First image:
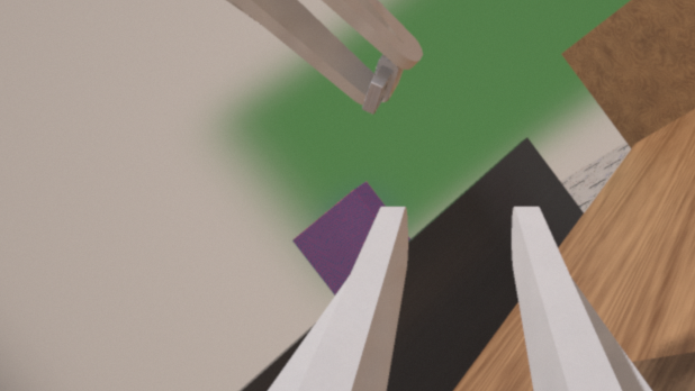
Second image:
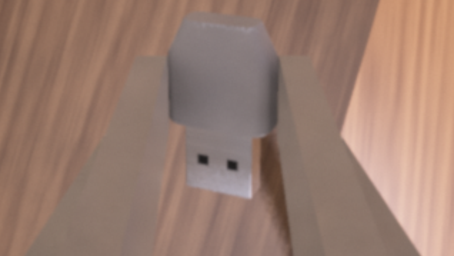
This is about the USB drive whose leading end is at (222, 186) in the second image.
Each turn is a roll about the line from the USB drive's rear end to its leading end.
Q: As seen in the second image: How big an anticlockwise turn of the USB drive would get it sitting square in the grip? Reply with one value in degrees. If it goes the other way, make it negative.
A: 23
